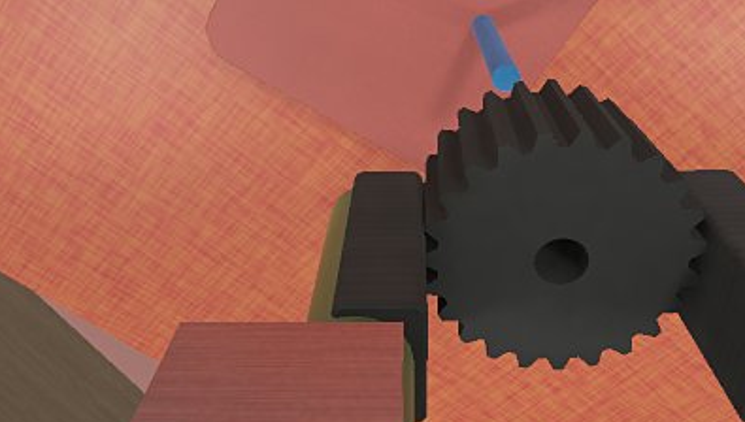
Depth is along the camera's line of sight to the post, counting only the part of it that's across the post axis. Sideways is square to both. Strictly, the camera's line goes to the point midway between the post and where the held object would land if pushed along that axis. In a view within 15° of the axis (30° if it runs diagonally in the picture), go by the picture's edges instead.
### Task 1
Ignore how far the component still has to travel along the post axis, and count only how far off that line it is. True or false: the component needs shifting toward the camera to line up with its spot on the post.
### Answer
True
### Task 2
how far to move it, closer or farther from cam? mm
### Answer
closer, 2 mm
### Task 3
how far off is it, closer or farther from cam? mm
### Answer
farther, 2 mm
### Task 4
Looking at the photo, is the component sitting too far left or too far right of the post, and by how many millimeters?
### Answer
Too far left, 3 mm
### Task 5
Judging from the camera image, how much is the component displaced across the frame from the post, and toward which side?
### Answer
3 mm toward the left
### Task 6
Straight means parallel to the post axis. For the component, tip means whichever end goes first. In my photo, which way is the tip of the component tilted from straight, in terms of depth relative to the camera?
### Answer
Away from the camera
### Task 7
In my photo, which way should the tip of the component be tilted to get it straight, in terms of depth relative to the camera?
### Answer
Toward the camera
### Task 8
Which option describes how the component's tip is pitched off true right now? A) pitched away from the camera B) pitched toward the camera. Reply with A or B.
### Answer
A
